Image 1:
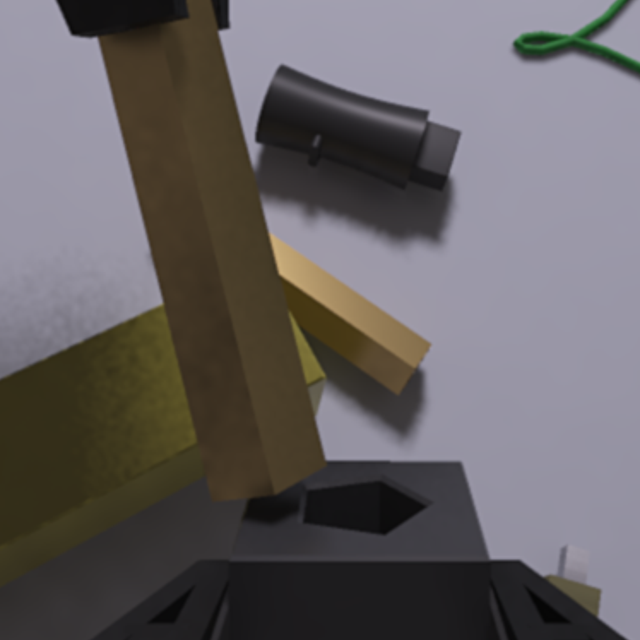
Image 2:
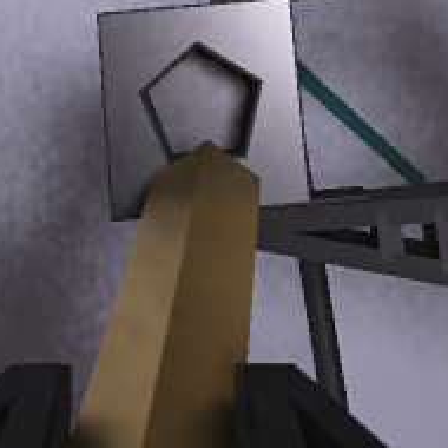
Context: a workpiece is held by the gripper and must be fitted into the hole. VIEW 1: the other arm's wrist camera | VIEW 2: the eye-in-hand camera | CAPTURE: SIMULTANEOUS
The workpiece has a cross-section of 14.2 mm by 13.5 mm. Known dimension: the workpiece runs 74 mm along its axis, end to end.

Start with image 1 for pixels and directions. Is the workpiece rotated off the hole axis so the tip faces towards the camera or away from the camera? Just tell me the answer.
towards
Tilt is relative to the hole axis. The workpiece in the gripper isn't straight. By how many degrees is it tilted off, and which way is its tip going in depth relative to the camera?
7°, tip toward the camera
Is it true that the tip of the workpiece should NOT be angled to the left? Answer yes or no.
no
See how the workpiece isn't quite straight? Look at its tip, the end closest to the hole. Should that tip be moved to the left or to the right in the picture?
Left
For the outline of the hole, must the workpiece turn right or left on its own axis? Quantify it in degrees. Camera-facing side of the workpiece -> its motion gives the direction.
6° right
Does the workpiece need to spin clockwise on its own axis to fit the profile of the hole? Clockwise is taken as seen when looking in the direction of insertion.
no
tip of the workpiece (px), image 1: [268, 478]
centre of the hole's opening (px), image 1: [360, 502]
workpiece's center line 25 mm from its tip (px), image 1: [219, 280]
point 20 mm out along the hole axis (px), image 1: [361, 341]
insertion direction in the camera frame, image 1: [-0.01, 1.00, 0.08]
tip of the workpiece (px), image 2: [207, 193]
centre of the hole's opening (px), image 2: [202, 107]
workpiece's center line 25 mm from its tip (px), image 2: [192, 274]
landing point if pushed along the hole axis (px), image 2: [207, 191]
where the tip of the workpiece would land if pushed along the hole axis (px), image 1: [268, 501]
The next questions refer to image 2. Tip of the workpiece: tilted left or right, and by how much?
Right by 4°
